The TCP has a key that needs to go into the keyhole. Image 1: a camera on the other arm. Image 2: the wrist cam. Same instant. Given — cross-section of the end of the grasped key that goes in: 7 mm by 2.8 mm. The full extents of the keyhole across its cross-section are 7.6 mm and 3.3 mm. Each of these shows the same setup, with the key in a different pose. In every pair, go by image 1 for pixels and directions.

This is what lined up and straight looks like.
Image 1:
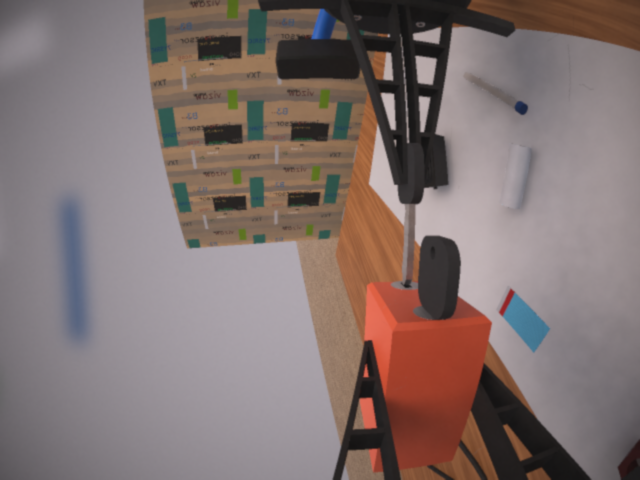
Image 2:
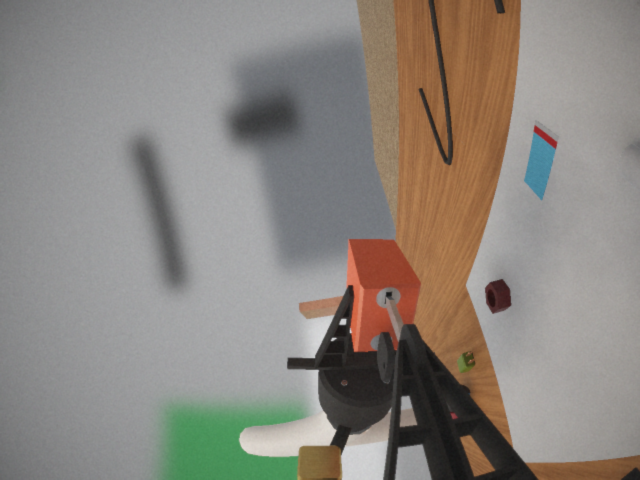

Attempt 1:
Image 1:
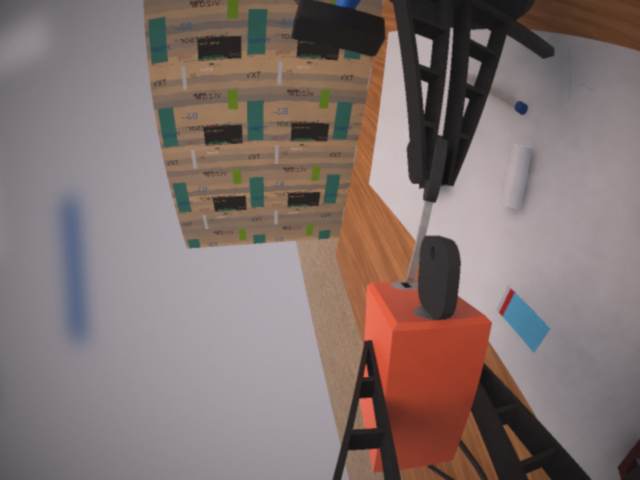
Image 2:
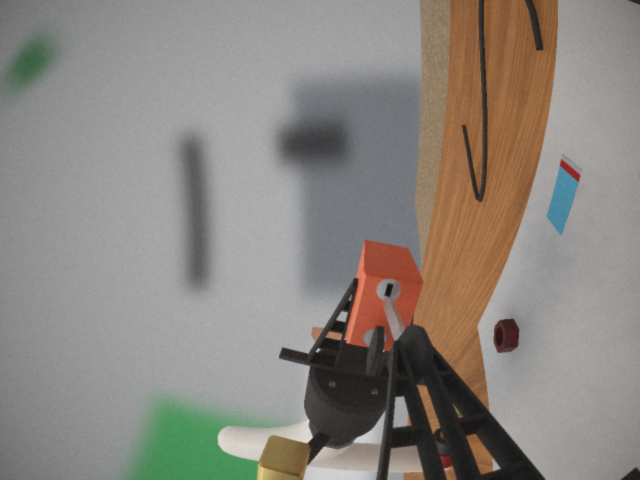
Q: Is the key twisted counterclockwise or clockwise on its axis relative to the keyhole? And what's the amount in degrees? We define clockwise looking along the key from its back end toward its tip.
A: clockwise, 15.6°

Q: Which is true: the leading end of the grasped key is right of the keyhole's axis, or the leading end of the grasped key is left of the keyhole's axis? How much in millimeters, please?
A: right, 1.2 mm

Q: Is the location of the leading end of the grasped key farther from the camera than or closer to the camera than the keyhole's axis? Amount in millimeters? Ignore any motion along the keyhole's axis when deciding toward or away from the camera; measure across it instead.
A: closer, 3.6 mm

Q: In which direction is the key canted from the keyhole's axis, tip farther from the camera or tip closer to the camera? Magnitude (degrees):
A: farther, 1.7°

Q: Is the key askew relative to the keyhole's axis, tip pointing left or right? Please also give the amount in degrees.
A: left, 11.0°
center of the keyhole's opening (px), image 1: (406, 285)

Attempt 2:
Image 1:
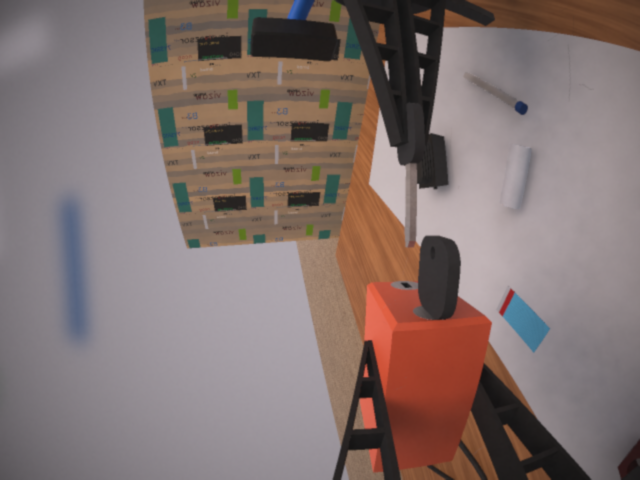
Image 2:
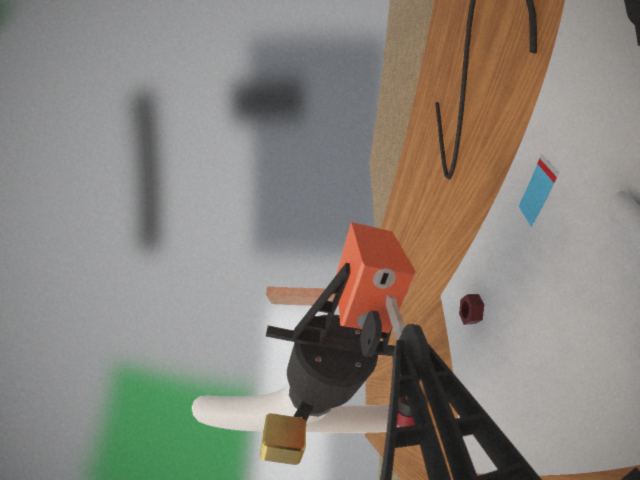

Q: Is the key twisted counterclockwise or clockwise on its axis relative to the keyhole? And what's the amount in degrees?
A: counterclockwise, 1.3°

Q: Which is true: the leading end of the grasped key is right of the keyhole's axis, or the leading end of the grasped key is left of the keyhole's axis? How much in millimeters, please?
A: right, 0.5 mm

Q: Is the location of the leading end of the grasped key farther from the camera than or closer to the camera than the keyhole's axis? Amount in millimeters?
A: closer, 1.4 mm

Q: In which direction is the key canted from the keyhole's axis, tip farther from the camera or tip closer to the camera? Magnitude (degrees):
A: 0.0°

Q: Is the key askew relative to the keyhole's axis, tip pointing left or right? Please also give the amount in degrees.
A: right, 0.4°
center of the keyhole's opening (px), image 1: (406, 285)
